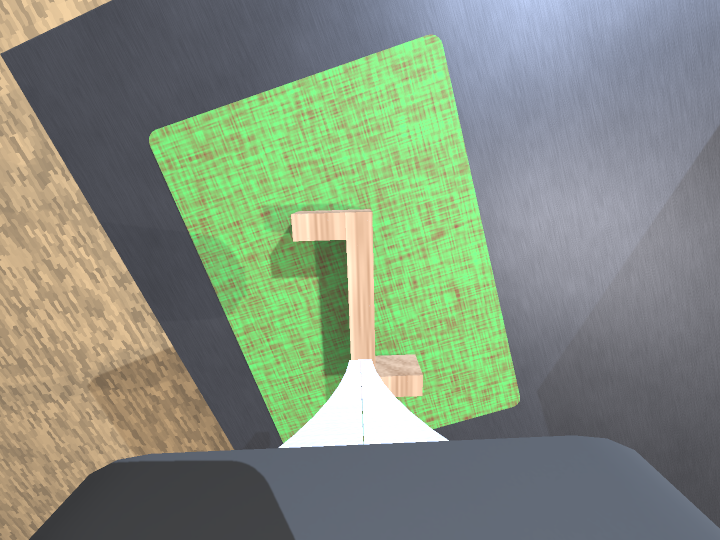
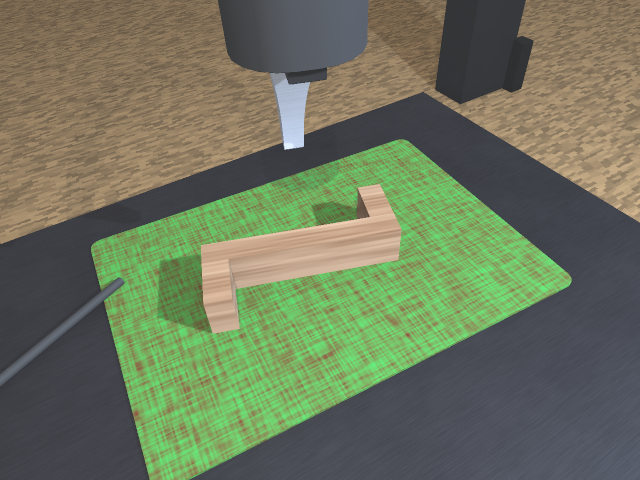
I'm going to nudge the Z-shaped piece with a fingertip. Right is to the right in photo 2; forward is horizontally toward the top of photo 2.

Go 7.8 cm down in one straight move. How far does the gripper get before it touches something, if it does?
About 7.0 cm
